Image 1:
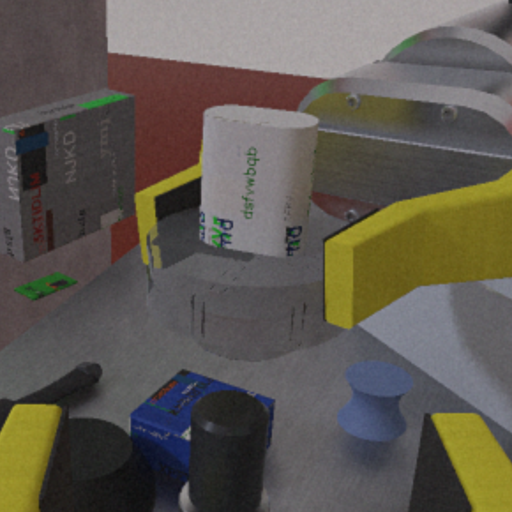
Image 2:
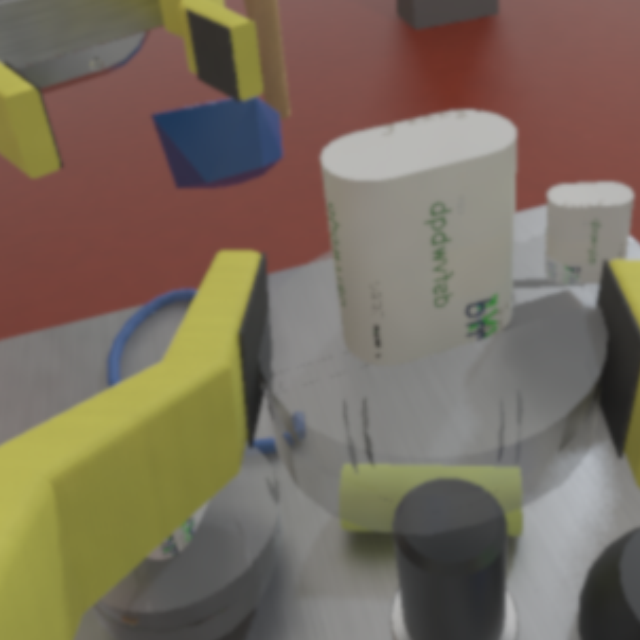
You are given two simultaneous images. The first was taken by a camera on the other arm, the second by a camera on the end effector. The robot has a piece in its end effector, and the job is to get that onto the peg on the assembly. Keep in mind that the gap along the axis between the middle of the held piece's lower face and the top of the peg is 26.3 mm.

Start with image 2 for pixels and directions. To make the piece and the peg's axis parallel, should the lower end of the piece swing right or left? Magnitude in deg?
right, 0.4 deg
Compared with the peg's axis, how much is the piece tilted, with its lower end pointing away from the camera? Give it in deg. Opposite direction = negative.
0.0
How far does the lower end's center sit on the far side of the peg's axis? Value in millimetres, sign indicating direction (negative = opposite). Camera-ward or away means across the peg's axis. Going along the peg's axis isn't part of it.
-2
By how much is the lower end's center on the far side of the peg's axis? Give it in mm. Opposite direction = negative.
-2
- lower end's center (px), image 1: (246, 332)
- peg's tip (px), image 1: (230, 408)
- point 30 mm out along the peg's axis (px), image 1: (236, 321)
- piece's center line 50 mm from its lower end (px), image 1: (257, 164)
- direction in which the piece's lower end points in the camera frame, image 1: [-0.01, 0.86, 0.52]
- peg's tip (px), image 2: (449, 518)
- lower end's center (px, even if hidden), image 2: (433, 438)
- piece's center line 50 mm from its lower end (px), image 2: (422, 214)
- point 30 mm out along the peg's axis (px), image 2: (444, 416)
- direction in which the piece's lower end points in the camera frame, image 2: [0.08, 0.85, 0.53]
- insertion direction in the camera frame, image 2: [0.09, 0.85, 0.53]
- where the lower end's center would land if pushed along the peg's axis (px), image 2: (438, 527)
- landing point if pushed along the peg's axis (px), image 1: (240, 408)
